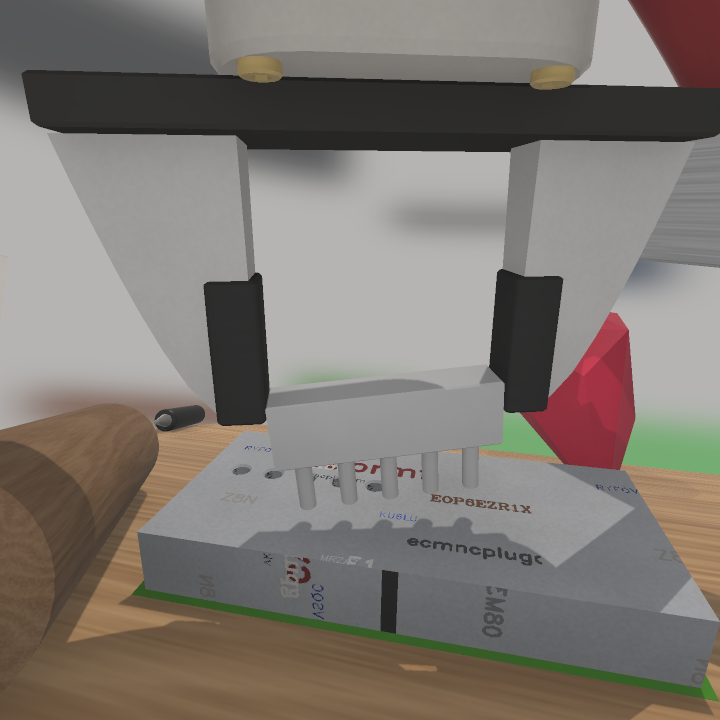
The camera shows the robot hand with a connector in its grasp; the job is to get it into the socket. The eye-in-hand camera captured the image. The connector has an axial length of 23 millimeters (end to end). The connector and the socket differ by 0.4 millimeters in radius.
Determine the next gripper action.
Tilt the connector's tail end 5° to the right and 4° further from the camera, pivoting on its leading end. Twist it 18° clockwise, as seen from its tail end. Move the connector 18 mm to the left and 15 mm further from the camera. Then guide it straight in.
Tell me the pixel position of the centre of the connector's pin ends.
(390, 494)
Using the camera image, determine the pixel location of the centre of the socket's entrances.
(306, 477)
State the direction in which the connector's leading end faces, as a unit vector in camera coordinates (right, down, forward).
[0.07, 0.93, 0.36]
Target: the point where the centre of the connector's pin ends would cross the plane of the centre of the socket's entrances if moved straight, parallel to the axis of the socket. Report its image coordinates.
(389, 517)
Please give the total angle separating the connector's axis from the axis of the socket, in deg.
6°
